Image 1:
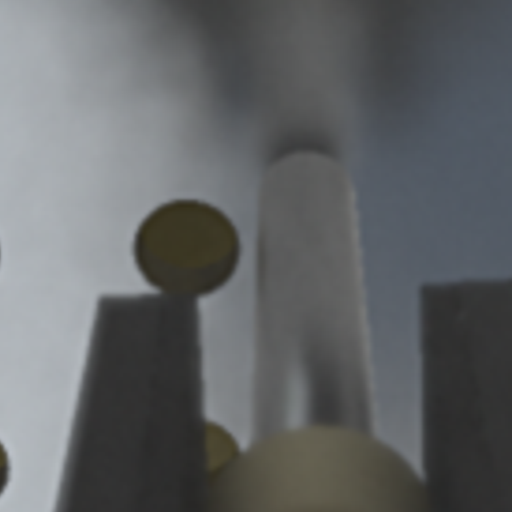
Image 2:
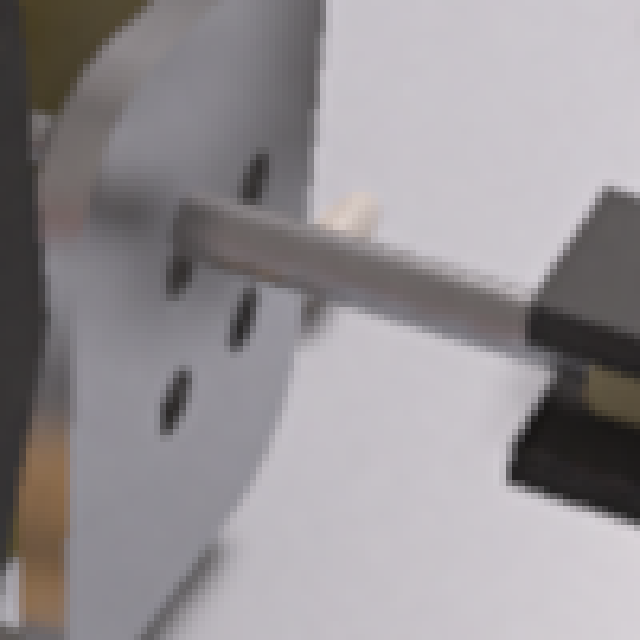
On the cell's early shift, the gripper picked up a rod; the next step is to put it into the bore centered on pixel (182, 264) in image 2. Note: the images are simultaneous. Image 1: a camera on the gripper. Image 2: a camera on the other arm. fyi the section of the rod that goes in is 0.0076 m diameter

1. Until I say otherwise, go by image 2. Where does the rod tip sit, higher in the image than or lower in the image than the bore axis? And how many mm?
higher, 4.6 mm

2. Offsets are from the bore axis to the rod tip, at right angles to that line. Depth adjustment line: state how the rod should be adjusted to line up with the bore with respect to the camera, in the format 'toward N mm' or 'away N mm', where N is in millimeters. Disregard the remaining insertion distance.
away 10.1 mm

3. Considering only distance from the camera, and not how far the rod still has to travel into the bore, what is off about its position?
It is too close to the camera
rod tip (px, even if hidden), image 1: (306, 194)
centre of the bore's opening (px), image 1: (186, 249)
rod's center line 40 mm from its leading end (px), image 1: (314, 445)
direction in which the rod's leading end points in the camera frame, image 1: [-0.06, -0.30, 0.95]
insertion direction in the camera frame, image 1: [-0.06, -0.30, 0.95]
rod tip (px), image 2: (183, 221)
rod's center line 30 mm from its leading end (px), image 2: (438, 298)
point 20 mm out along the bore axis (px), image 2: (345, 314)
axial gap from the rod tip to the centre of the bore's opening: 2.3 mm
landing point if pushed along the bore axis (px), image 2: (164, 216)
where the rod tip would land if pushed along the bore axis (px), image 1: (305, 184)
